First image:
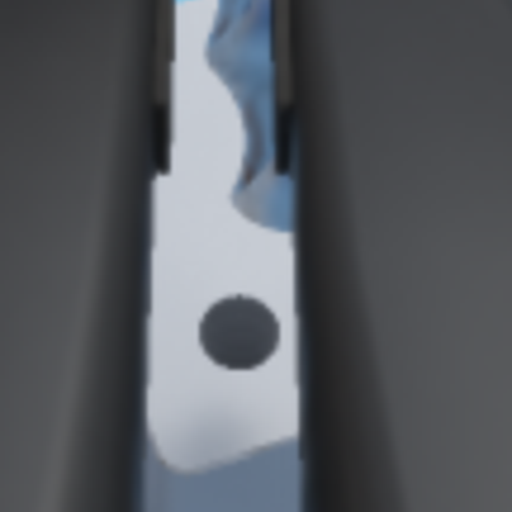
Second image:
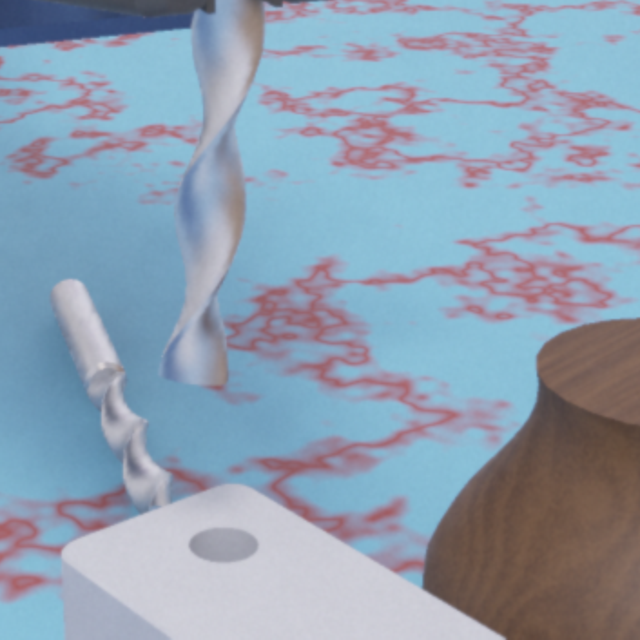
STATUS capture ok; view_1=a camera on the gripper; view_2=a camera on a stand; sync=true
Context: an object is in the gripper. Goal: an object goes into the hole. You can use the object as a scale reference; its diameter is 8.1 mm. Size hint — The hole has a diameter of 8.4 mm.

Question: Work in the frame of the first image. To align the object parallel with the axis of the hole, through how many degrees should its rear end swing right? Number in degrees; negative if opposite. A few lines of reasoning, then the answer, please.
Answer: Leading end at (276, 213)
20 mm back along its center line: (255, 77)
If it were straight, that would be at (281, 76)
The difference has a component of 25.5 px left
At about 11.57 px/mm, that's 25.5 / 11.57 = 2.2 mm
Its rear end leans asin(2.2 / 20) = 6° that way, so its leading end points right
Final answer: 6

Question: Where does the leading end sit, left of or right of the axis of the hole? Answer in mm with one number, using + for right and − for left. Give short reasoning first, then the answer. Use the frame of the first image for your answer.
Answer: Leading end at (276, 213), hole at (239, 332)
Gap along the axis ≈ 22.1 mm
Pushed straight in, it lands at (272, 340)
Its miss has a component of 32.7 px right
Scale that way ≈ 9.73 px/mm
Offset = 32.7 / 9.73 = 3.4 mm
Final answer: 3.4
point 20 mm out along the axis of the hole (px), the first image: (240, 217)
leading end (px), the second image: (192, 378)
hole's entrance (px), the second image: (223, 544)
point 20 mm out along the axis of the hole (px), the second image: (222, 393)
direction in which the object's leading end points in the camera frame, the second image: [-0.09, 0.95, 0.31]
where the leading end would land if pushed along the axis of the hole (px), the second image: (194, 545)
